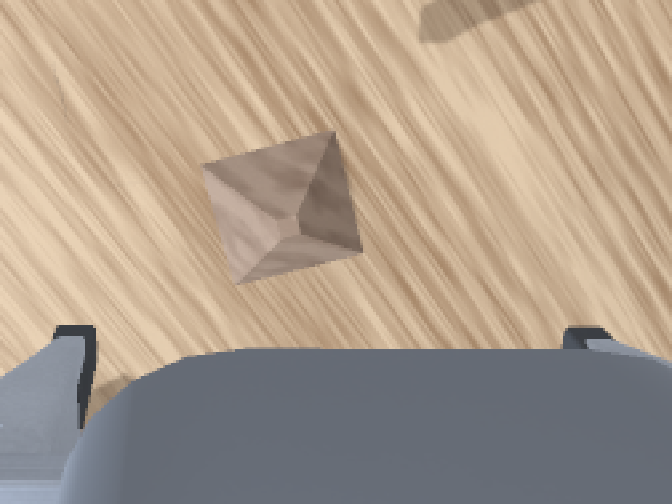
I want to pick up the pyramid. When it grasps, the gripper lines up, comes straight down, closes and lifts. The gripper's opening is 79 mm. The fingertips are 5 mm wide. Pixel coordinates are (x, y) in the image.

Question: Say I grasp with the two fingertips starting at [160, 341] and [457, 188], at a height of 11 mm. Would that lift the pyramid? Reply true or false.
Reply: false
